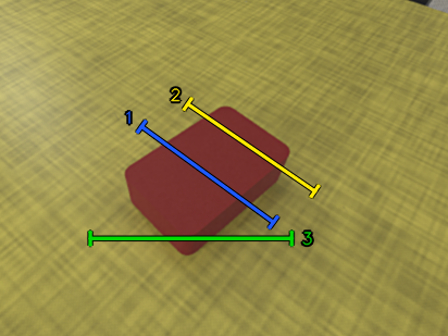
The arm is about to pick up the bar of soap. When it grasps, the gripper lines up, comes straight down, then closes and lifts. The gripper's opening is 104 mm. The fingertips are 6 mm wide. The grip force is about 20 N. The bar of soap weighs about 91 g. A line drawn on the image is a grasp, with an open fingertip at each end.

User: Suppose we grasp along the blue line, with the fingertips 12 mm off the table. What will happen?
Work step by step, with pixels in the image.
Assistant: Open fingertips: [141, 126] and [273, 222]
Way in: clear.
The fingers overlap it by 13 mm from their tips.
Width at the pads: 54 mm
Once gripped, the pads press on it head-on.
Weight: about 91 g
Center of mass: [208, 174], 0 mm horizontally from the middle of where it's gripped
The pads can hold that.
Answer: It's held firmly, and lifts cleanly.
